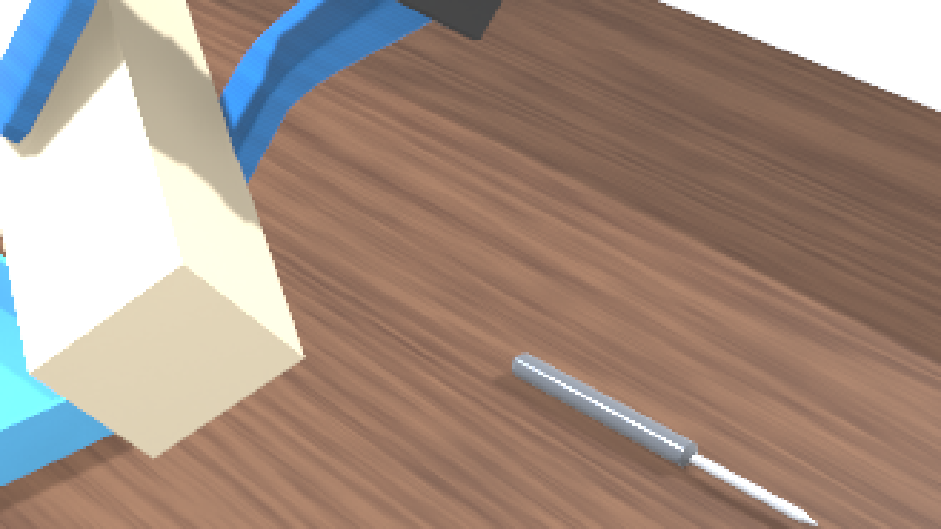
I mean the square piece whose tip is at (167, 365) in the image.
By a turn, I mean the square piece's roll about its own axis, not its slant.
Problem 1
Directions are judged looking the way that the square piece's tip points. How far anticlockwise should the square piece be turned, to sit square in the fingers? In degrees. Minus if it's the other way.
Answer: -16.0

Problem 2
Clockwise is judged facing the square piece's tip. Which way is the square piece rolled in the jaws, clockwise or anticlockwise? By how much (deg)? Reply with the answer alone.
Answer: Clockwise, 16.0°
